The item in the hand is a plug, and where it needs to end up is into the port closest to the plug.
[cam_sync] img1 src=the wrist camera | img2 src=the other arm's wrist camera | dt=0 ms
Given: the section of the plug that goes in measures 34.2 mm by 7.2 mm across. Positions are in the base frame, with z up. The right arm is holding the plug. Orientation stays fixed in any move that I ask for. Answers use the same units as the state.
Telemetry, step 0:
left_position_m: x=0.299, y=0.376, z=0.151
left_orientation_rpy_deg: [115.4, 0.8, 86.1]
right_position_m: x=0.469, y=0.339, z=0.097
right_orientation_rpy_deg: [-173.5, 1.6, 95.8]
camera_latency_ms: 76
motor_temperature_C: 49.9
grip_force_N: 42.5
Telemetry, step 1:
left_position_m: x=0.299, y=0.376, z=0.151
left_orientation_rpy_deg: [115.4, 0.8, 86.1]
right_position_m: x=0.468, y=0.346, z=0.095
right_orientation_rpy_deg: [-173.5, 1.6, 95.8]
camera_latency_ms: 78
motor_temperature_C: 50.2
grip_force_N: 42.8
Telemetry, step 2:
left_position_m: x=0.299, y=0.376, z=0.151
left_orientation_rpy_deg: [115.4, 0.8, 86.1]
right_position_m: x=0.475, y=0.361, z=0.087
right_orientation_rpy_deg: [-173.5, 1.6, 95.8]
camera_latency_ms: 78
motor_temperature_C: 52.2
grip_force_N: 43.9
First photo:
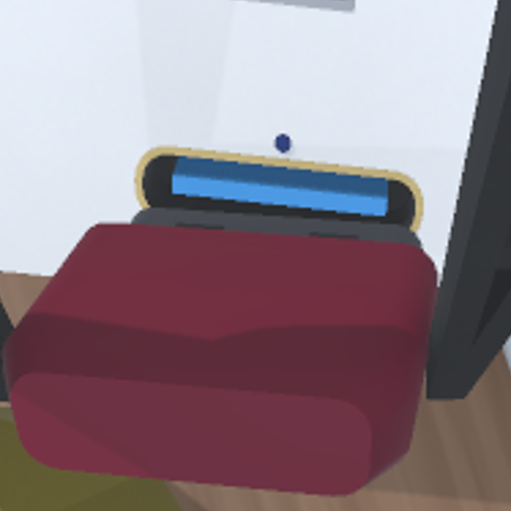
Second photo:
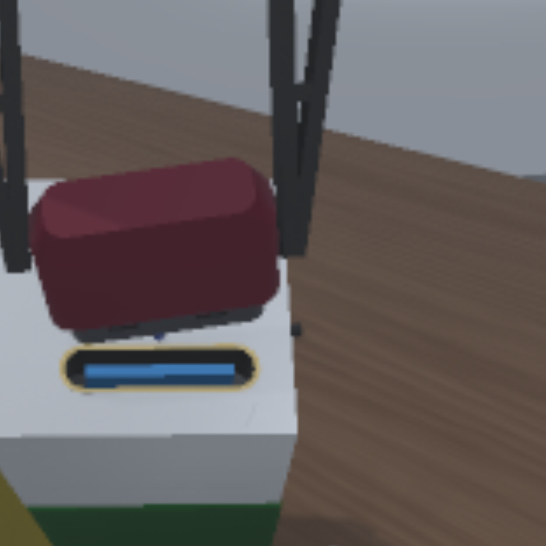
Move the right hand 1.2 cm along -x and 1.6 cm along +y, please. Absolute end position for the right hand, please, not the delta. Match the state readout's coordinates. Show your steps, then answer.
Now at x=0.475, y=0.361, z=0.087
Move by x=-0.012, y=0.016, z=0.000
x: 0.475 - 0.012 = 0.463
y: 0.361 + 0.016 = 0.377
z: 0.087 + 0.000 = 0.087
Answer: x=0.463, y=0.377, z=0.087
